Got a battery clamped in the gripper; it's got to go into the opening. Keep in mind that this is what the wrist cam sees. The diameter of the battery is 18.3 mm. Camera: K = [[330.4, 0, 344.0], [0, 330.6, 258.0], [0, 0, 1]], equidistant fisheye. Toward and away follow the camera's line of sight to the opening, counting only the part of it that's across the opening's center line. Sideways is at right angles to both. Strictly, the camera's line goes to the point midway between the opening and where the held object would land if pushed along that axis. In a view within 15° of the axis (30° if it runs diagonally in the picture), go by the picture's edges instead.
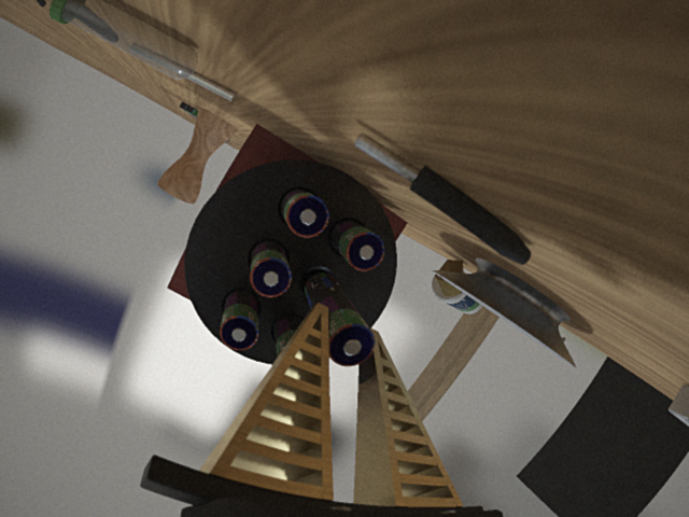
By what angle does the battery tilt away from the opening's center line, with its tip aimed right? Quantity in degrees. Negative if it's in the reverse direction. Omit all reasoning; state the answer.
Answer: 0
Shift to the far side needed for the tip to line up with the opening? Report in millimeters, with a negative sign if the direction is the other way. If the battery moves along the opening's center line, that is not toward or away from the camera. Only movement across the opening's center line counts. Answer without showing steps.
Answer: -1.1
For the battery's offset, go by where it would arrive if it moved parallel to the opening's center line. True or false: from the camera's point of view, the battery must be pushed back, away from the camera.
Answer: False
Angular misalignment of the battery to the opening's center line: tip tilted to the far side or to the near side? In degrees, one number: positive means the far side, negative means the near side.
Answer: 1
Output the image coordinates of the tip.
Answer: (321, 288)
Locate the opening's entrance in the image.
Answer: (318, 285)
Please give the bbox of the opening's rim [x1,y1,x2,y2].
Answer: [301, 269, 334, 301]
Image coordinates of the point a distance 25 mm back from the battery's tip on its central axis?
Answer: (330, 305)
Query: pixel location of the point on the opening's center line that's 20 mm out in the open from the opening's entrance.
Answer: (325, 299)
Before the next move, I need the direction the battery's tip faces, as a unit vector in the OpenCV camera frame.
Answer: [-0.24, -0.24, 0.94]
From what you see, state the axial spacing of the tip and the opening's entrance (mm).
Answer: 2.7
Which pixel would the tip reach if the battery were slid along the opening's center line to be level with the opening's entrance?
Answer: (320, 286)
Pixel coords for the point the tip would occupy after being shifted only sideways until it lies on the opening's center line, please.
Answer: (319, 287)
